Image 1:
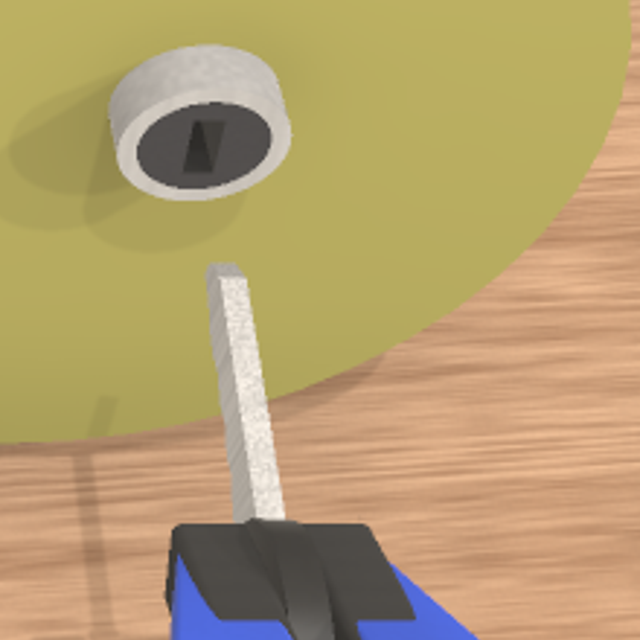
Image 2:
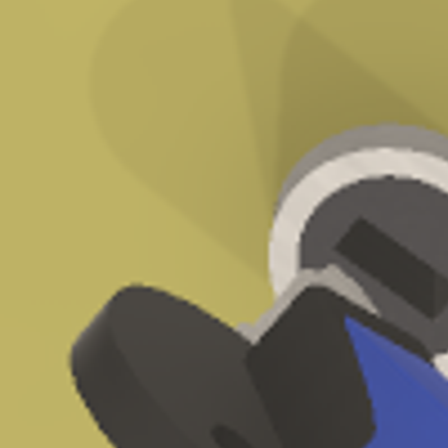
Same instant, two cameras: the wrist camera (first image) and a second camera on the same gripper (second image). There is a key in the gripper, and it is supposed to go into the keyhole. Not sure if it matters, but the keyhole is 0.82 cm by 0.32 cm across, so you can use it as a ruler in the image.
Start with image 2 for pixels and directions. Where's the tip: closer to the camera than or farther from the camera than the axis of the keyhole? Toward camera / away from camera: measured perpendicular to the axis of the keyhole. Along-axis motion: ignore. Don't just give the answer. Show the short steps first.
Image 2: tip at (333, 288), keyhole at (396, 268)
Image 1: tip at (220, 268), keyhole at (203, 146)
Let g be the gap along the axis, d the offset away from image 2's camera, and s the offset to the right in image 2
s ≈ -4.0 mm
In image 2 it looks 1.8 mm out along the axis: 0.33 g + 0.94 d + 0.03 s = 1.8
In image 1 it looks 12.0 mm out along the axis: 0.77 g - 0.15 d - 0.61 s = 12.0
Solving: g = 12.0 mm, d = -2.2 mm
Final answer: closer

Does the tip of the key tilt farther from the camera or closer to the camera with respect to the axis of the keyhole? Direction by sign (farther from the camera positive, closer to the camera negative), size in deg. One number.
+5

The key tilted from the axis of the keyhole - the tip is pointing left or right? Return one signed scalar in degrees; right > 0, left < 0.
+6

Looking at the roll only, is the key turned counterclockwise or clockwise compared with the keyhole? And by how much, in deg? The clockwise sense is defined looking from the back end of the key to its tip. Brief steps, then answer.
Across its tip, its midline runs from (319, 276) to (347, 299)
Matched to the keyhole, that would run from (319, 276) to (348, 299)
So it's rolled about 2° clockwise
Final answer: 2 degrees clockwise
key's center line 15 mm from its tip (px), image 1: (242, 410)
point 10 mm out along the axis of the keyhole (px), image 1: (222, 224)
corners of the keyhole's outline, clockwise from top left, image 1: (194, 120), (226, 119), (213, 172), (181, 173)
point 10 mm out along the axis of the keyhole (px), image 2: (394, 318)
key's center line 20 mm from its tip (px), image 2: (287, 365)
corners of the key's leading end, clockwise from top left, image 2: (331, 262), (359, 286), (335, 313), (308, 289)
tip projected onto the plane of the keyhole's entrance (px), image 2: (339, 230)
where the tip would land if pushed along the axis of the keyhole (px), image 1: (198, 175)

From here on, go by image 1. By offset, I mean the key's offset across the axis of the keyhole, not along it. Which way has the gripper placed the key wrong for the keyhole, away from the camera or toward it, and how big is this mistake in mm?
Away from the camera, 4.4 mm.

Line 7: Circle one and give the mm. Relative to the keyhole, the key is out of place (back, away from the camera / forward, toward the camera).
Back, away from the camera, 4.4 mm
